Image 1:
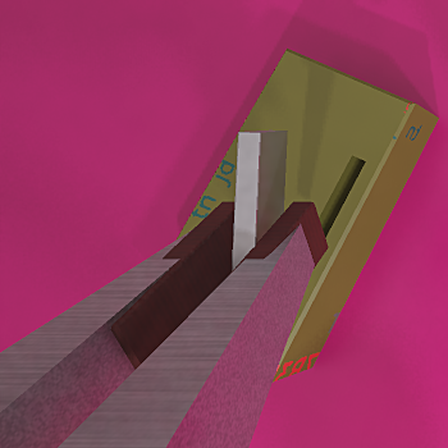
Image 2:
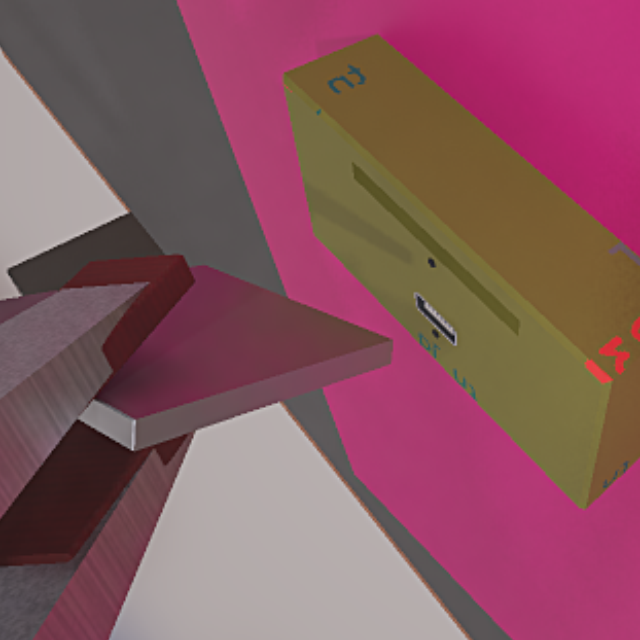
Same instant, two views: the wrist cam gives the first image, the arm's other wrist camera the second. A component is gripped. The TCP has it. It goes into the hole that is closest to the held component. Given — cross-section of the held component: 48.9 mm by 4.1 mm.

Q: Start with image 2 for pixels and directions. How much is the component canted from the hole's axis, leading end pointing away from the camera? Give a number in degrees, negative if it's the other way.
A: 25
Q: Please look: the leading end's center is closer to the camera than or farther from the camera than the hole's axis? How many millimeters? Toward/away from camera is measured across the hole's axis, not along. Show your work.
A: Image 2: leading end at (292, 310), hole at (431, 244)
Image 1: leading end at (275, 219), hole at (321, 229)
Let g be the gap along the axis, d the offset away from image 2's camera, and s the offset downward in image 2
s ≈ -2.8 mm
In image 2 it looks 24.9 mm out along the axis: 0.94 g + 0.35 d = 24.9
In image 1 it looks -2.0 mm across the axis (down is positive): -0.81 d + 0.59 s = -2.0
Solving: g = 26.3 mm, d = 0.4 mm
Answer: 0.4 mm farther
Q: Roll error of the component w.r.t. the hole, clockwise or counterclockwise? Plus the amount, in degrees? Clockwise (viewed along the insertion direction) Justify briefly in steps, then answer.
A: Across its leading end, its midline runs from (291, 321) to (292, 299)
Matched to the hole, that would run from (288, 319) to (296, 301)
So it's rolled about 23° counterclockwise
Answer: 23° counterclockwise
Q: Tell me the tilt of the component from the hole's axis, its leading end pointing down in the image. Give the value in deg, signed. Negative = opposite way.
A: 15
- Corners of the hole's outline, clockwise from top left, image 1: (352, 155), (365, 161), (289, 307), (274, 300)
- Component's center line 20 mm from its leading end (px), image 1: (261, 232)
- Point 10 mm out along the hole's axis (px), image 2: (385, 273)
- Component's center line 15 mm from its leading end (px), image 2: (206, 331)
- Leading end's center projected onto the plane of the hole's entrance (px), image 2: (422, 232)
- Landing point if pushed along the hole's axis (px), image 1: (328, 223)
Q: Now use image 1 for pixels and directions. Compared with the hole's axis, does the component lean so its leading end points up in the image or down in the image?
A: Up
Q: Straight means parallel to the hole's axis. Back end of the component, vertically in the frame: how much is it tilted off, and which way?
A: 10°, down
